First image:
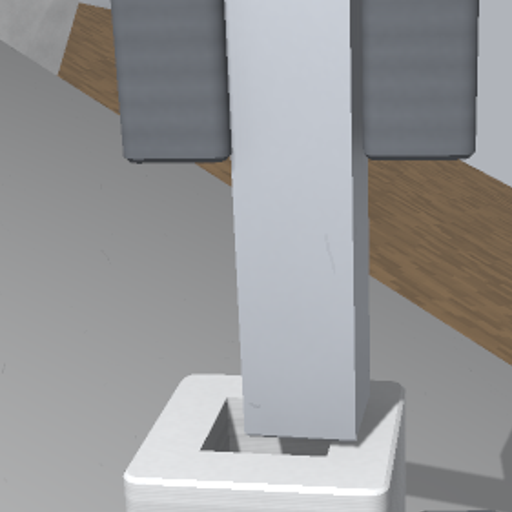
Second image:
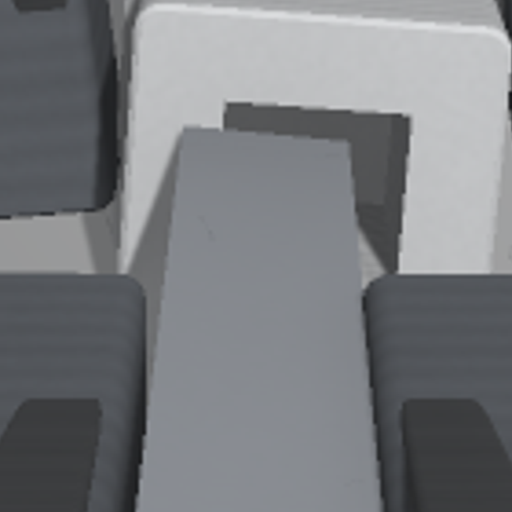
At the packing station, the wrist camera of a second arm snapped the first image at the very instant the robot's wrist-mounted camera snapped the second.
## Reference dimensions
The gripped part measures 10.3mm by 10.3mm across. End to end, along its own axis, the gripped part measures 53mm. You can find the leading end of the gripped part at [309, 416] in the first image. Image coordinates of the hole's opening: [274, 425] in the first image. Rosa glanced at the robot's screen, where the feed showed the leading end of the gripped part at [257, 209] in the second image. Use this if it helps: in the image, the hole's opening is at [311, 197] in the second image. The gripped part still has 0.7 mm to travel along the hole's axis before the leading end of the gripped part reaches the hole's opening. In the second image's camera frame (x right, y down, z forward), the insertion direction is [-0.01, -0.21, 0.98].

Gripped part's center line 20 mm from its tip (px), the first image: [303, 212]
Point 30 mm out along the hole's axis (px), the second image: [320, 401]
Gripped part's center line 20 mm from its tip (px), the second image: [254, 337]
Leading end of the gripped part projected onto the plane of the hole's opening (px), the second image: [257, 206]
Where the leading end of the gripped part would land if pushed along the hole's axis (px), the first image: [309, 422]

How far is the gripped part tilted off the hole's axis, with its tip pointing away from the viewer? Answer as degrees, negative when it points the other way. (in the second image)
0

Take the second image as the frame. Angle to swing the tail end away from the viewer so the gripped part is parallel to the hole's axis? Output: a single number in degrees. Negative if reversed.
0

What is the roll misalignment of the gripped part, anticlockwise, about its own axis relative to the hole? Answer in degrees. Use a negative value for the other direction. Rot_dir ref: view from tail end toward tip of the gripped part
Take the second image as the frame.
-2

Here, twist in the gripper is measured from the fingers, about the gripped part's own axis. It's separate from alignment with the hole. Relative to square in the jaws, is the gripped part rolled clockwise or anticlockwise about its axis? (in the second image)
Clockwise

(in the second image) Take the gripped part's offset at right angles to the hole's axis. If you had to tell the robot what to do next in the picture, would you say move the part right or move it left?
I'd say move it right.

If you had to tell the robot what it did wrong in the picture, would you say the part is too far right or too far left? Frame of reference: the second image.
I'd say it's too far left.

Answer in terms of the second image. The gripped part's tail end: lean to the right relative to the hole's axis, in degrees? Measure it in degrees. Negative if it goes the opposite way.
0

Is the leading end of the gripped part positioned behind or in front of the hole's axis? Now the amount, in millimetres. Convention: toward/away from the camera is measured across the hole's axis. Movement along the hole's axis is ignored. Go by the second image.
0.5 mm behind
